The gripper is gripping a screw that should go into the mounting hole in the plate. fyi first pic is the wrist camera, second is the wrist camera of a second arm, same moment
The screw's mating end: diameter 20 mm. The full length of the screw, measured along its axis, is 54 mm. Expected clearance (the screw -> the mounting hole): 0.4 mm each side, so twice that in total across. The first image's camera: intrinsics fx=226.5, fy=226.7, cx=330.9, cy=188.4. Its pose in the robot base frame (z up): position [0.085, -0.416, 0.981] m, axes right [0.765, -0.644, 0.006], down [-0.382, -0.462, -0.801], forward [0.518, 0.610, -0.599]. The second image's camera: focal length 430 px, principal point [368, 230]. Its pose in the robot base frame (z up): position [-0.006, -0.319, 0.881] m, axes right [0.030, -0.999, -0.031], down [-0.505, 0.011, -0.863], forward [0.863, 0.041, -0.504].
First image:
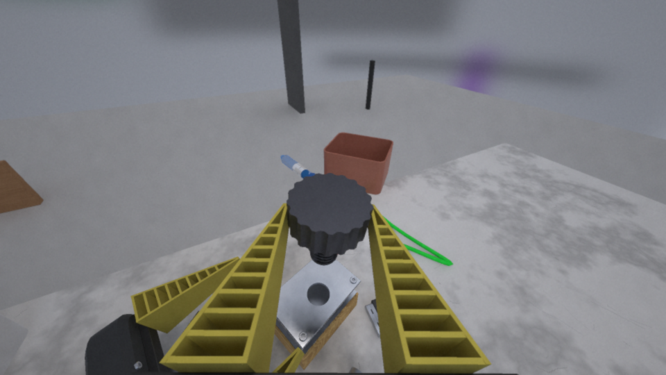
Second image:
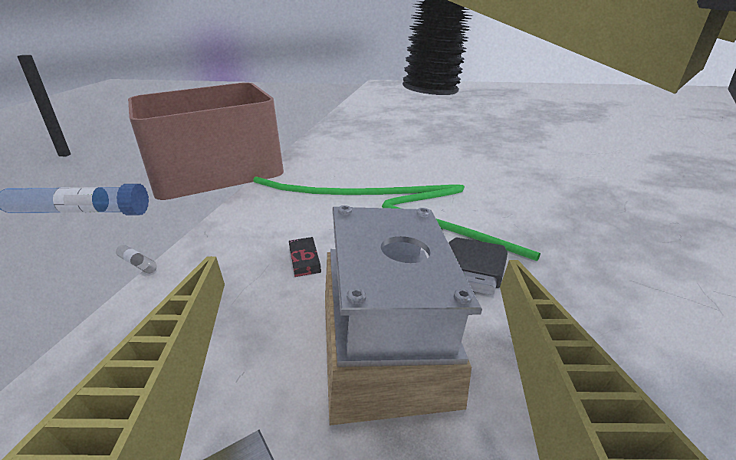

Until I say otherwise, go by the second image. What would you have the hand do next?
It's lined up and straight, so push it straight in.
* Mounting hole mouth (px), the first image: [318, 293]
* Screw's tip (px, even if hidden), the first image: [323, 253]
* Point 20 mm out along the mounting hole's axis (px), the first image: [319, 283]
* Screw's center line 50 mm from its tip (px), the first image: [329, 203]
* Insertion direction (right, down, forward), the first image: [-0.09, 0.75, 0.66]
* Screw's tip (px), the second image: [430, 88]
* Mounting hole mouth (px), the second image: [405, 249]
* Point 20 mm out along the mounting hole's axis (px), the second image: [412, 206]
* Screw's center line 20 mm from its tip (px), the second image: [440, 24]
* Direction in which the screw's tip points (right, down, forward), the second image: [-0.09, 0.87, 0.49]
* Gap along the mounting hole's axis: 65 mm
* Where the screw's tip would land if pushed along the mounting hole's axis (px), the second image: [405, 249]
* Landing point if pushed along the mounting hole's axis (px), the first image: [318, 293]
